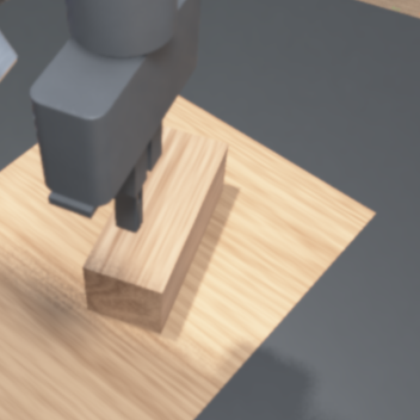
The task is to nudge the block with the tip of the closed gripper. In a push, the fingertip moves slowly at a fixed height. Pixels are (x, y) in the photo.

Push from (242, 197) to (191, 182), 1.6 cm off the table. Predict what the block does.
It slides, and turns counterclockwise by about 20° (seen from above).
